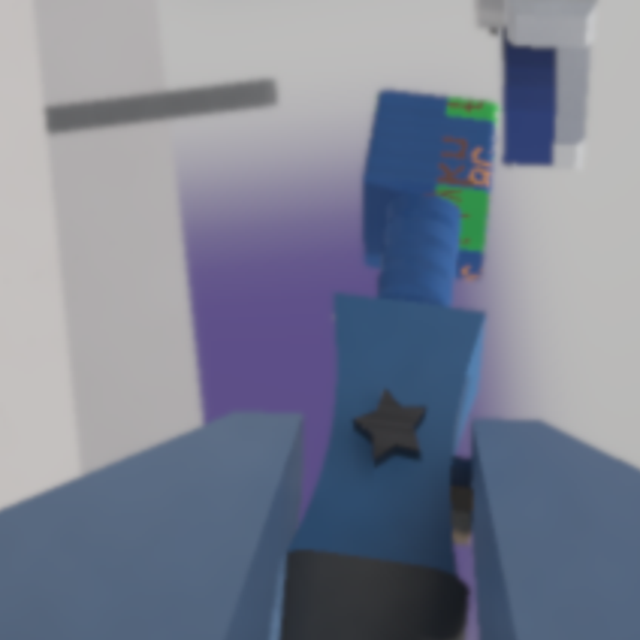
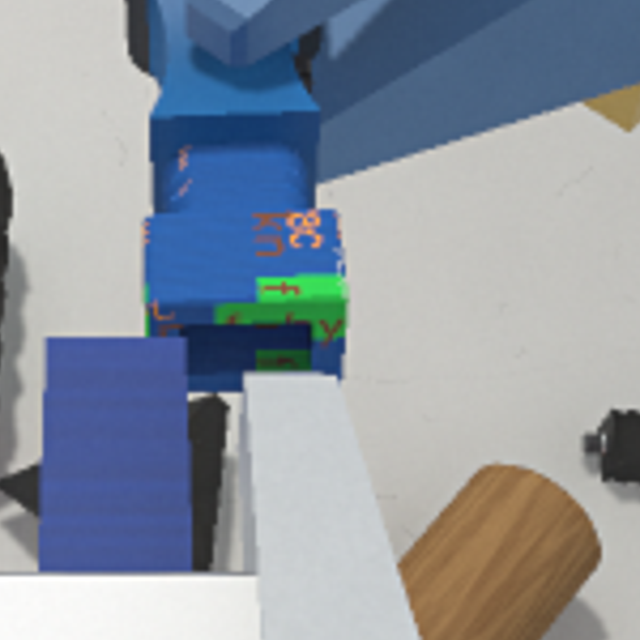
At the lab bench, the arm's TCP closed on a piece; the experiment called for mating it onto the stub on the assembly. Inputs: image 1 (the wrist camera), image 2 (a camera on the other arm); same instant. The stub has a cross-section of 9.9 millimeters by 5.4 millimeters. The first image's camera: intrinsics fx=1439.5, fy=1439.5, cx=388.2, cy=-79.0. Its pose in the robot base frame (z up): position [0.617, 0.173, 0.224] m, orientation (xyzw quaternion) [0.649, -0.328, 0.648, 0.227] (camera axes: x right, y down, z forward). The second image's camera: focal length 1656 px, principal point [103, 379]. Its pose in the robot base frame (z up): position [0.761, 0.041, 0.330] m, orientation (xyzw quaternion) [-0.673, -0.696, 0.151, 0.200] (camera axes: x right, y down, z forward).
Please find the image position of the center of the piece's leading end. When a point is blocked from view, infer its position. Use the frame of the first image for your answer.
[436, 141]

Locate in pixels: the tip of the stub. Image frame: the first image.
[528, 139]

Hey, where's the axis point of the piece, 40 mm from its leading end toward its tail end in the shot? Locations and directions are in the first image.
[375, 577]

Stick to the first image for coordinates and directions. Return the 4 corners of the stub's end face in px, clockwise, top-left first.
[502, 110], [556, 112], [553, 166], [501, 164]

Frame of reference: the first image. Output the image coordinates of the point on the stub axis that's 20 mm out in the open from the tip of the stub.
[525, 316]

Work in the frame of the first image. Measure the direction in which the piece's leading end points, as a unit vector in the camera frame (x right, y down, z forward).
[0.14, -0.73, 0.67]

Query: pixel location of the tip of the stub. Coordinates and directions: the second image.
[115, 359]

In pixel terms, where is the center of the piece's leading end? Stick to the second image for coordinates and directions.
[245, 348]

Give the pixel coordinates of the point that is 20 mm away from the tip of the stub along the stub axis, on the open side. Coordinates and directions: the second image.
[115, 158]

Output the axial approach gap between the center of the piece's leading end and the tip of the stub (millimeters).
7.8 mm

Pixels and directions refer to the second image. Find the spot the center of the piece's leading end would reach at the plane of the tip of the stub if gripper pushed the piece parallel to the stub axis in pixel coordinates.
[250, 429]

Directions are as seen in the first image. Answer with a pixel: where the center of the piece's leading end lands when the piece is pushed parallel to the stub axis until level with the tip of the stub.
[440, 75]

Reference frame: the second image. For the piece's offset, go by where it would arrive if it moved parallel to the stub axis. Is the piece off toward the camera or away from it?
away

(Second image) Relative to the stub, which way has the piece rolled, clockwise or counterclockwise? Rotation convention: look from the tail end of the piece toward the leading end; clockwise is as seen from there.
Clockwise

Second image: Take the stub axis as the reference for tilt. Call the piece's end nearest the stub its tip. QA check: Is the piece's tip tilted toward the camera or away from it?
The tip is tilted 3° toward the camera.

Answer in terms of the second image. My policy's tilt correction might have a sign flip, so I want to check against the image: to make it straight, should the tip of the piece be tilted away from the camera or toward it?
The tip should be tilted away from the camera.

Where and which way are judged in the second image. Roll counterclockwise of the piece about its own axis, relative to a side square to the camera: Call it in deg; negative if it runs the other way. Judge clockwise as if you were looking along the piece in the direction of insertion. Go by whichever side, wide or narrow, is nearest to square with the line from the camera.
3

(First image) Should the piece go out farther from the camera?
Yes

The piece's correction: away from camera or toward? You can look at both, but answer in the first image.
Away from the camera.
